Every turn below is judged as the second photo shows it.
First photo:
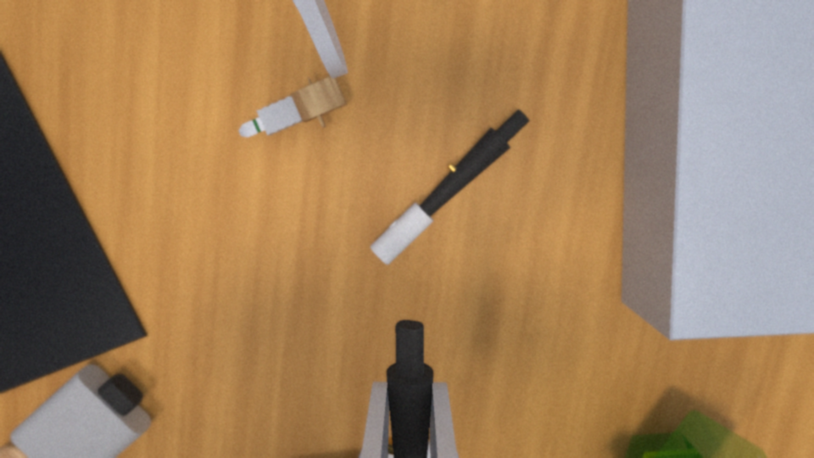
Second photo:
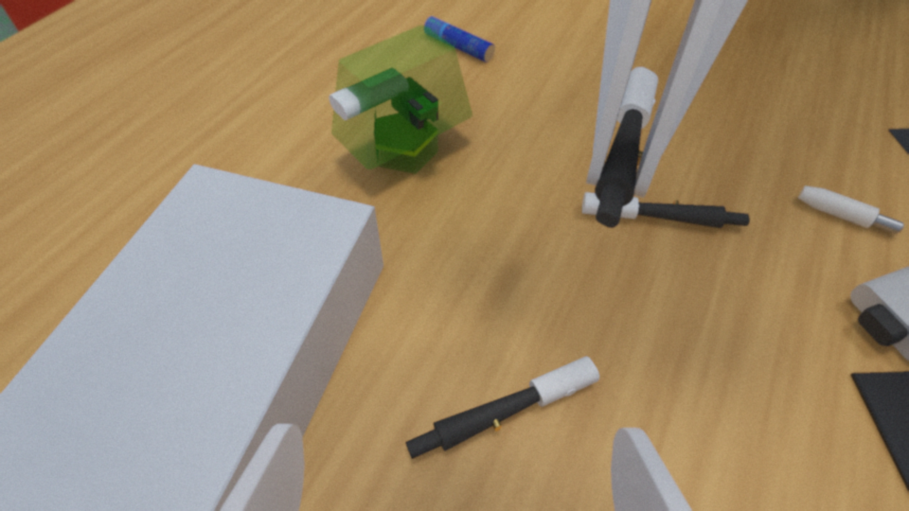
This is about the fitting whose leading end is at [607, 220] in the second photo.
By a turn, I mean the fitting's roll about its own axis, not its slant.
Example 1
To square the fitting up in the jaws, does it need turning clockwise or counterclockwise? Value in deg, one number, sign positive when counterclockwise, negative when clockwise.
18
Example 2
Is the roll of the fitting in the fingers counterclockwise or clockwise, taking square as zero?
Clockwise
